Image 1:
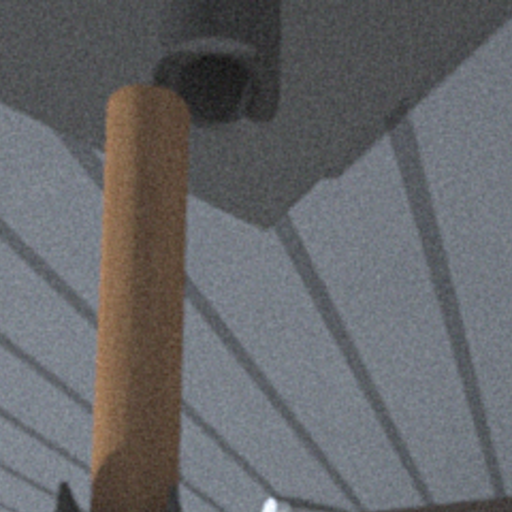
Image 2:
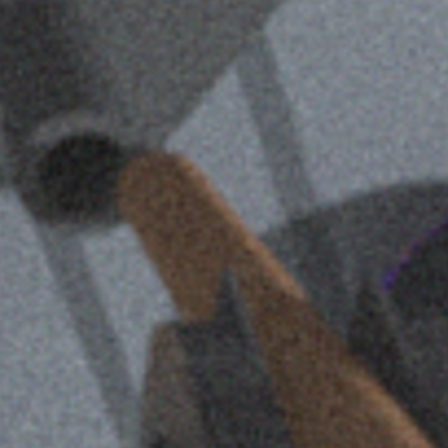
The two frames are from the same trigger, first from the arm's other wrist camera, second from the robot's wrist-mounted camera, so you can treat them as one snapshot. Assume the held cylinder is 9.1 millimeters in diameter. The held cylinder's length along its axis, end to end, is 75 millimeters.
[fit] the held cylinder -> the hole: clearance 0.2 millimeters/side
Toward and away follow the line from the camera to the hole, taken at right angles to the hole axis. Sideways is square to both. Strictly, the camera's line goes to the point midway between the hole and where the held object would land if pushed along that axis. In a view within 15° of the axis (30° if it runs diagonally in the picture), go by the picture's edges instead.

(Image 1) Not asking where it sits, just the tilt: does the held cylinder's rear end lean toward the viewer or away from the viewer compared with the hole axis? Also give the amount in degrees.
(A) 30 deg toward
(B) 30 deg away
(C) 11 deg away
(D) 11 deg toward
C

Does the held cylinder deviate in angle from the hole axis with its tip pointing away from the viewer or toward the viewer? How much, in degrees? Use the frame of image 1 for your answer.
11 deg toward

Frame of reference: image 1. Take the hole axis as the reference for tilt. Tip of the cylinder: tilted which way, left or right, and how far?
2° to the left

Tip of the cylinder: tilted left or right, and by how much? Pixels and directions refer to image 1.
Left by 2°
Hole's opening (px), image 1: (217, 95)
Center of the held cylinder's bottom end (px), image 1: (149, 112)
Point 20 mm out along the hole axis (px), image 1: (210, 238)
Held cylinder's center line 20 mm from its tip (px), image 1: (143, 279)
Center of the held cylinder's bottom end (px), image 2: (161, 192)
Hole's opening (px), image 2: (84, 175)
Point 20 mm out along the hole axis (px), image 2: (112, 268)
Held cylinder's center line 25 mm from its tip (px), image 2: (213, 268)
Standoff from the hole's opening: 3 mm
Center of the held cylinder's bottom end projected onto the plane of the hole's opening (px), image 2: (156, 179)
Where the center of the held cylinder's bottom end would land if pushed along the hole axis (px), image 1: (150, 90)
